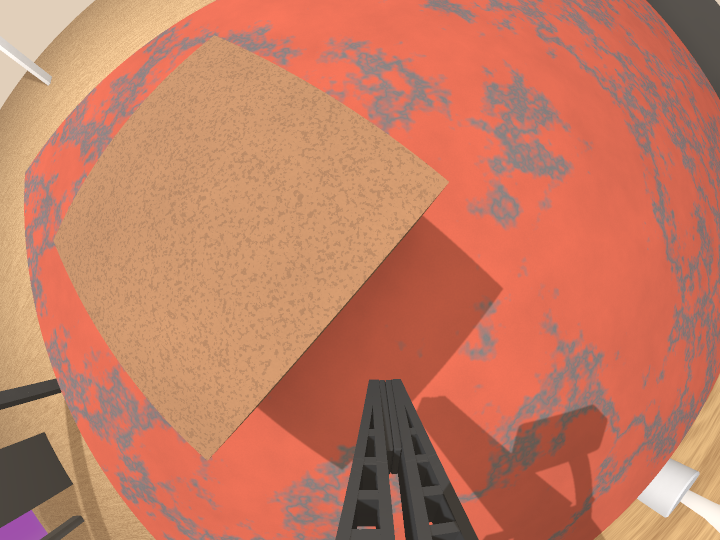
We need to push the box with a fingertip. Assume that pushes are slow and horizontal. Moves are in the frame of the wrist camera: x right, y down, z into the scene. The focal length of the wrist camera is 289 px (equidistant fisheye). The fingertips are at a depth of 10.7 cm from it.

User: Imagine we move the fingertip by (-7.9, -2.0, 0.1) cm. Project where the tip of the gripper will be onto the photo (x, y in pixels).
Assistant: (198, 335)

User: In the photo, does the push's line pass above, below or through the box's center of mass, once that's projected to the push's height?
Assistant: Below it

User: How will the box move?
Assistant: It slides, and turns clockwise by about 25° (seen from above).

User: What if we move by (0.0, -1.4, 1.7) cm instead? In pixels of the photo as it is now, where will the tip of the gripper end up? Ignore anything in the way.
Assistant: (381, 348)

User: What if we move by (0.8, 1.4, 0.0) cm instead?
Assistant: (403, 421)
